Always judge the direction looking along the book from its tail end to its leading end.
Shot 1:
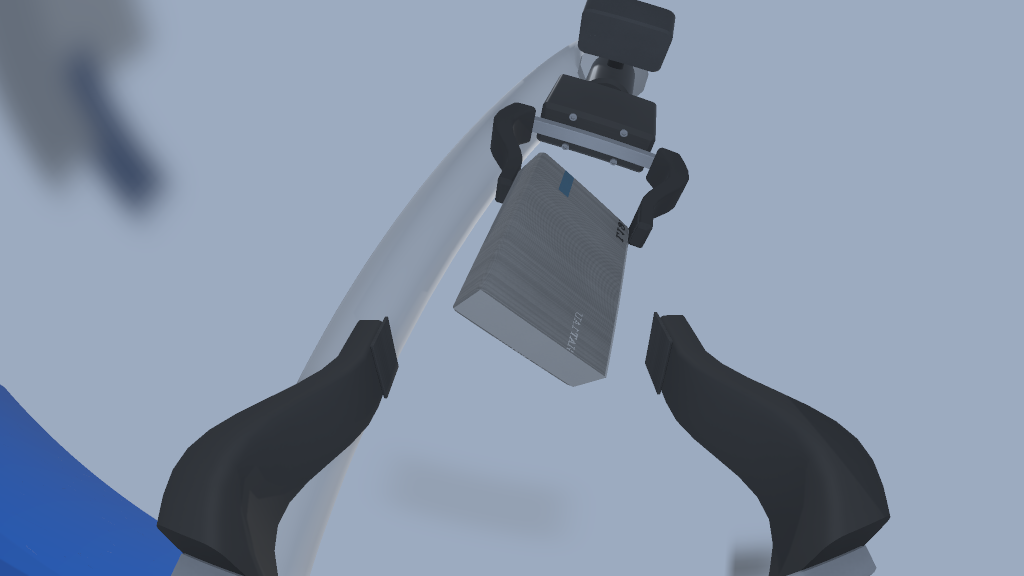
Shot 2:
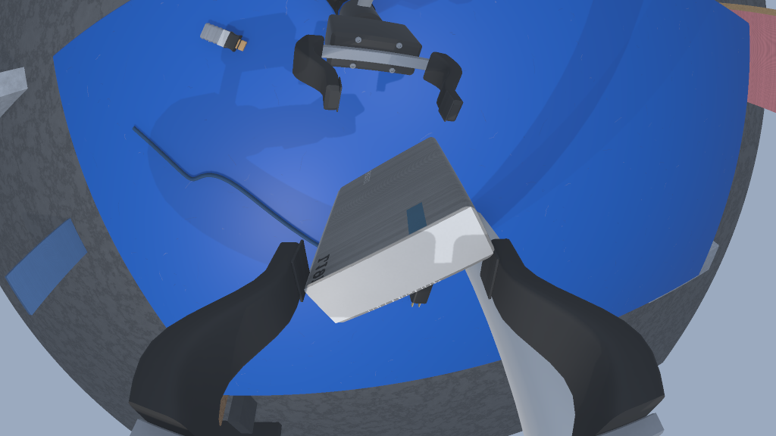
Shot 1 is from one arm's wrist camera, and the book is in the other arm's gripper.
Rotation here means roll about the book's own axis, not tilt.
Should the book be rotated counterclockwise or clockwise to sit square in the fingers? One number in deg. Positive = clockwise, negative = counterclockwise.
+30

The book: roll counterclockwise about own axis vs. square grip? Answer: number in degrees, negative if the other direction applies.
+30
